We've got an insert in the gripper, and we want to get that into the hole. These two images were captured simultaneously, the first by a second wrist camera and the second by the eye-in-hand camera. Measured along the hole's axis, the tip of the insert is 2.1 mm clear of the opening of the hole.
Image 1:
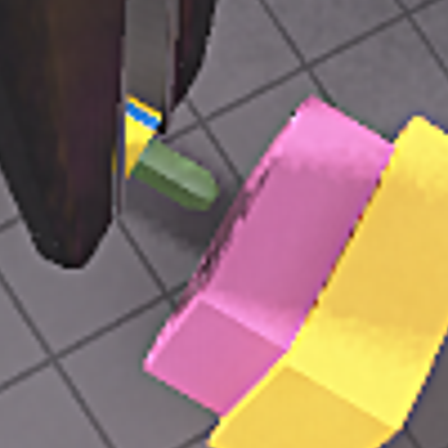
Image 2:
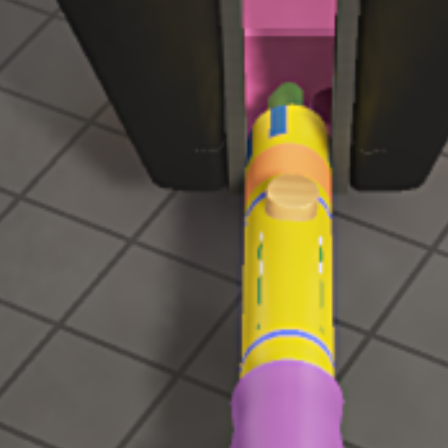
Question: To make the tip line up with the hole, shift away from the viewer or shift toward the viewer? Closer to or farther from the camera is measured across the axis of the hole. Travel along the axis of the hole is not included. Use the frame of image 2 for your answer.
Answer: away
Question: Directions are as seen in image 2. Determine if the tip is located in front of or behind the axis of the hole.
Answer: in front
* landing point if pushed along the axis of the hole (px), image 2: (289, 76)
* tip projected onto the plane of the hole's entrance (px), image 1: (236, 214)
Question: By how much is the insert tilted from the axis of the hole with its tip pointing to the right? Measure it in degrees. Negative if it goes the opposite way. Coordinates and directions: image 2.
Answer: 0
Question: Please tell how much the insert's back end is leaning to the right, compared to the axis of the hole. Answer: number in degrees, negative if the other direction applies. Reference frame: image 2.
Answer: 0
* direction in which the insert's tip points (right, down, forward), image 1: [0.86, 0.50, 0.09]
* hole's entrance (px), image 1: (203, 268)
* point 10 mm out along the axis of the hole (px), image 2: (334, 184)
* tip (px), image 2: (288, 92)
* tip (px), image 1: (213, 200)
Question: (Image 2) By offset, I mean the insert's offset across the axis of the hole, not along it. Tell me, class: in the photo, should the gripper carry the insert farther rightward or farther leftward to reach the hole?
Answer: It should carry it farther rightward.
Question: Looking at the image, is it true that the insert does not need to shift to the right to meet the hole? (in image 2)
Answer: No
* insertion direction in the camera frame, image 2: [0.01, -0.80, 0.61]
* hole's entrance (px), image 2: (333, 106)
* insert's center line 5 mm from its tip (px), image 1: (158, 167)
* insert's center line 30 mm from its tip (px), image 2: (287, 352)
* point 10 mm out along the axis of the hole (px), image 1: (95, 203)
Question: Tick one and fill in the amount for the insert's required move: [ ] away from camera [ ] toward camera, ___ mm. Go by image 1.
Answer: Away from camera, 0.9 mm
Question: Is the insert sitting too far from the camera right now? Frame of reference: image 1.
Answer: No
